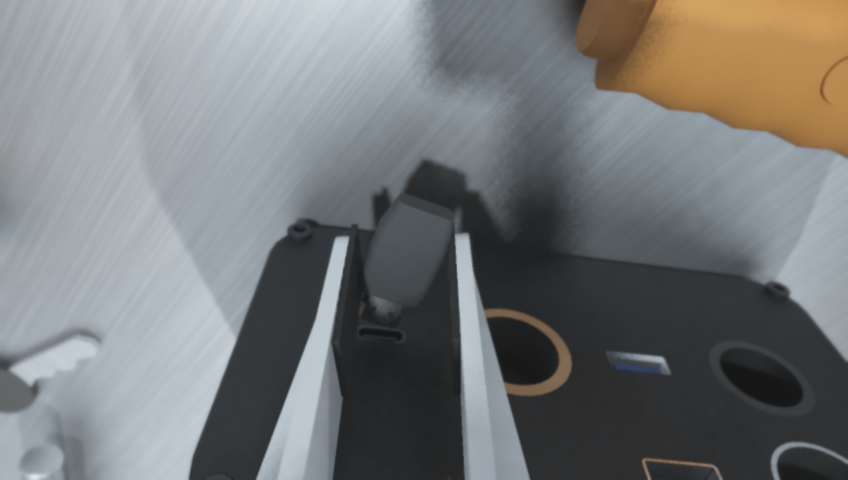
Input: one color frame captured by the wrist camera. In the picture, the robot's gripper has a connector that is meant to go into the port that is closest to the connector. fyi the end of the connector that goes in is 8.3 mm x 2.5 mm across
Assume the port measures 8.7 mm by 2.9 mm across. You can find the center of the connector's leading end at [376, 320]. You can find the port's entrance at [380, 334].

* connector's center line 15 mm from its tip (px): [404, 258]
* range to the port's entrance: 11.9 cm
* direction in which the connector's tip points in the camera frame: [-0.37, 0.82, 0.44]
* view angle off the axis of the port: 47°
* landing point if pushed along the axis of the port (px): [374, 332]
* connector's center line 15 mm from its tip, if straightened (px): [384, 258]
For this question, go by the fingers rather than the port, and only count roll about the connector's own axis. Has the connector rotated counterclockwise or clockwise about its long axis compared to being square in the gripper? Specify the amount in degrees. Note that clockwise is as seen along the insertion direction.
2° counterclockwise
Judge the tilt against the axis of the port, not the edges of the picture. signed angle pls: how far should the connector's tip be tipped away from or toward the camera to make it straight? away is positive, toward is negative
+6°
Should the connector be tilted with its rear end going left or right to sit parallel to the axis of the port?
left
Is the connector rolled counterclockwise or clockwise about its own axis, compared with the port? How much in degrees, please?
0°
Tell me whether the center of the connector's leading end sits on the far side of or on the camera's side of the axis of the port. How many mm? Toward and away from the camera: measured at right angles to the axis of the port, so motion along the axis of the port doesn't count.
0.5 mm to the far side
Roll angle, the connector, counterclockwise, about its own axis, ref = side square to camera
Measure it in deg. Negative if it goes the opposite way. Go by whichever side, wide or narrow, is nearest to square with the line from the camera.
11
